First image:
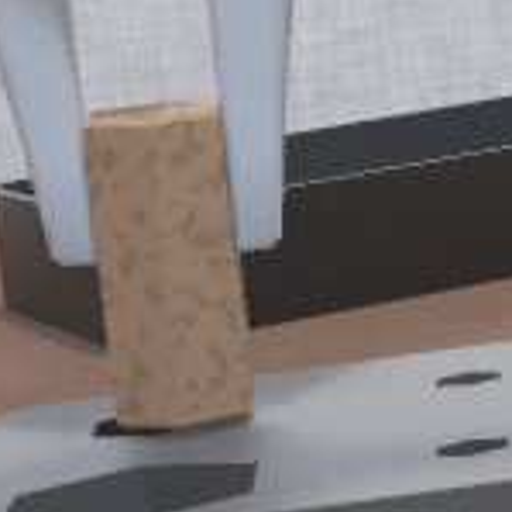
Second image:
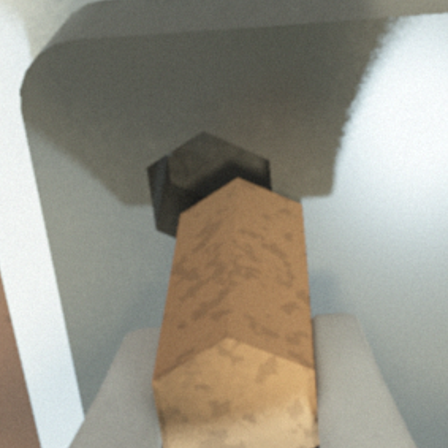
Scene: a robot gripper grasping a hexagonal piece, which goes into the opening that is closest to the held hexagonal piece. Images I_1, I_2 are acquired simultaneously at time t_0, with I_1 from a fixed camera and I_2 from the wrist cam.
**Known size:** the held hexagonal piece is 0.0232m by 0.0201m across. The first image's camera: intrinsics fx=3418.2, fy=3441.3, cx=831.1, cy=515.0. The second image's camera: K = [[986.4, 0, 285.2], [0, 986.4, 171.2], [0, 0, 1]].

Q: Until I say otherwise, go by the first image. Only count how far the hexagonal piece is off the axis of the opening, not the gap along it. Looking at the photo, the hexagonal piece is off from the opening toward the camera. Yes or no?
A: Yes
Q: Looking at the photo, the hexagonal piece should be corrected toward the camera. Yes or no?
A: No
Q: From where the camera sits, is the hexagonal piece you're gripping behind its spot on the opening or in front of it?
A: In front
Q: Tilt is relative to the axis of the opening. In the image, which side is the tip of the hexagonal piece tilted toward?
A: Left
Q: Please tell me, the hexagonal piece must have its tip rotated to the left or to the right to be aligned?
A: To the right.
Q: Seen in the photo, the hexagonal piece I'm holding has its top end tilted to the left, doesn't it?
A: No
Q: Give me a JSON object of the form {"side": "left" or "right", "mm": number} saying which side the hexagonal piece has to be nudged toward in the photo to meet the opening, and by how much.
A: {"side": "left", "mm": 4.2}
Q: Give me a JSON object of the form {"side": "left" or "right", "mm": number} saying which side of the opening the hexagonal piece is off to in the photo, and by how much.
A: {"side": "right", "mm": 4.2}
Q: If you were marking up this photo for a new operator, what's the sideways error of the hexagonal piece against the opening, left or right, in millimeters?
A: Right, 4.2 mm
